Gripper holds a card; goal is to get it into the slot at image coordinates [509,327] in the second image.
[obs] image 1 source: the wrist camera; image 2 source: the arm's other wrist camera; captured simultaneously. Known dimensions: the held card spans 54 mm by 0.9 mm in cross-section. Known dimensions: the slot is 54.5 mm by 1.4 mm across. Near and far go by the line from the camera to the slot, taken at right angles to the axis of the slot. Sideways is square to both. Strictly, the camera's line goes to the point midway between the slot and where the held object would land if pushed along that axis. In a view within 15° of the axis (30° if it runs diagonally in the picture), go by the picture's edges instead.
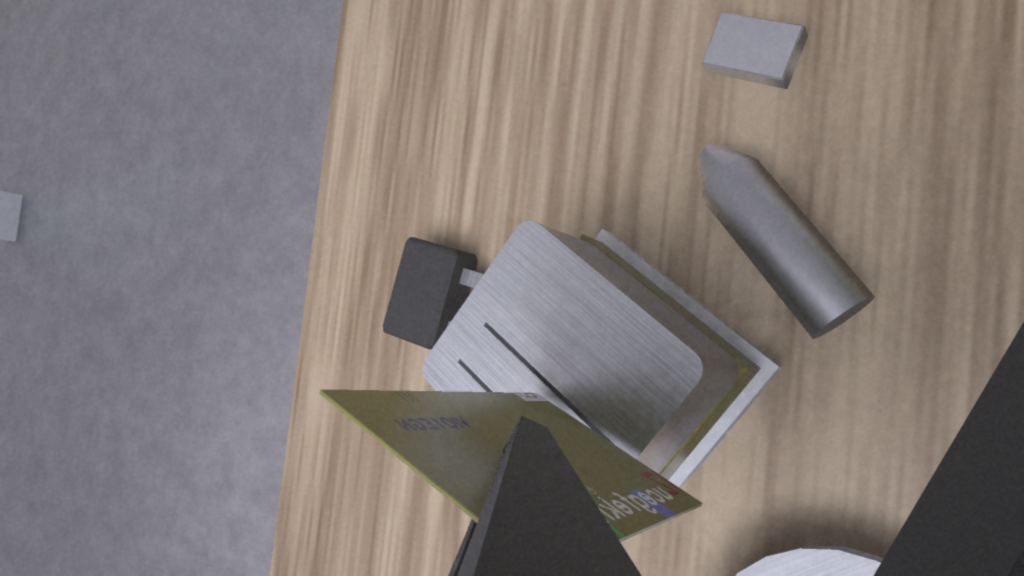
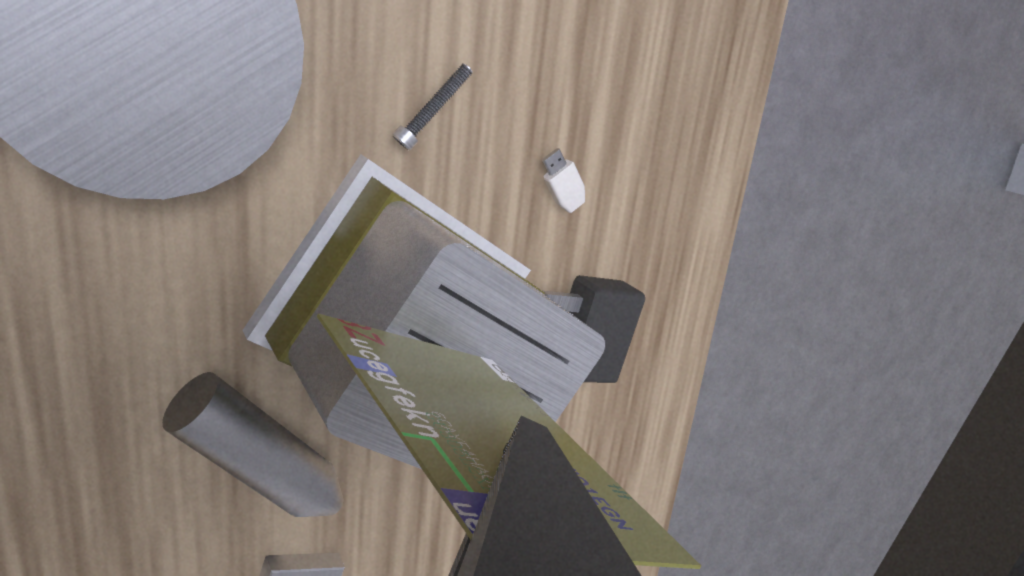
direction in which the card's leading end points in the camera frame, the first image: [0.49, 0.13, 0.86]
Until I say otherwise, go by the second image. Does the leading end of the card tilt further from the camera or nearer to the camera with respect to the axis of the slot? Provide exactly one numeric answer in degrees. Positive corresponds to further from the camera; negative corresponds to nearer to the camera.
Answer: -1
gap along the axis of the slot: 2.9 mm
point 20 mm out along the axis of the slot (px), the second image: [545, 358]
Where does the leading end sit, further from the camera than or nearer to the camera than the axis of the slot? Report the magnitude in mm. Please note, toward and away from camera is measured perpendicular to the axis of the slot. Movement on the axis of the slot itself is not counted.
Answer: nearer, 23.3 mm
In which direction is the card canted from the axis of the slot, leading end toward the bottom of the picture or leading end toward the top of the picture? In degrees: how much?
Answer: up, 1°
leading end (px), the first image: [613, 445]
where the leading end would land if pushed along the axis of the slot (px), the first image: [617, 444]
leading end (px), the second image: [411, 339]
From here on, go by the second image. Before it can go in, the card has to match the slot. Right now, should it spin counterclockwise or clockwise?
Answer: clockwise
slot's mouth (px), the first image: [518, 420]
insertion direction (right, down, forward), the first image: [0.49, 0.10, 0.87]
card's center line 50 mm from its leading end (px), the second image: [504, 445]
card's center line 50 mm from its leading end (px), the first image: [523, 458]
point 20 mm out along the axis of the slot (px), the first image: [481, 424]
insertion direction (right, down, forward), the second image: [-0.49, -0.37, 0.79]
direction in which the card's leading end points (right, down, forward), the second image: [-0.49, -0.39, 0.78]
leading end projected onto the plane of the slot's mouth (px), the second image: [407, 335]
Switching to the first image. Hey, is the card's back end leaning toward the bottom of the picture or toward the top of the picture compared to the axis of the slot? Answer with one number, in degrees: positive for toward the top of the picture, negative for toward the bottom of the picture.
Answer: +1
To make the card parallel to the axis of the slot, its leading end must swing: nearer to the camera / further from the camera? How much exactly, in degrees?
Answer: 0°
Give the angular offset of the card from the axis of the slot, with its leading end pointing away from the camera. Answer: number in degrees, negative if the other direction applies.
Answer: 0
